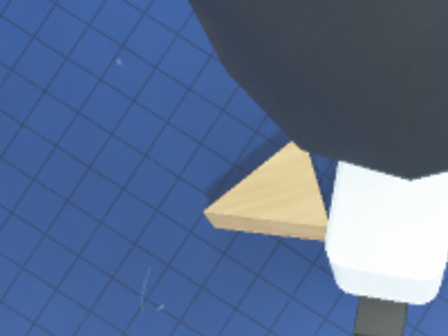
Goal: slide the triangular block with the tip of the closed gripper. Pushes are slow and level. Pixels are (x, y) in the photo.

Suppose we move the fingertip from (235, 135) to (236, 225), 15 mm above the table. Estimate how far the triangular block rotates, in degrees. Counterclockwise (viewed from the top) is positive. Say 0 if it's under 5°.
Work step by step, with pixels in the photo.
In the photo, it goes mostly down.
The center of mass is at (282, 199). Projected to the push's height, it's at (280, 195).
The push's line passes left of the center of mass.
Pushing down, left of the center of mass, turns it counterclockwise.
Answer: 43
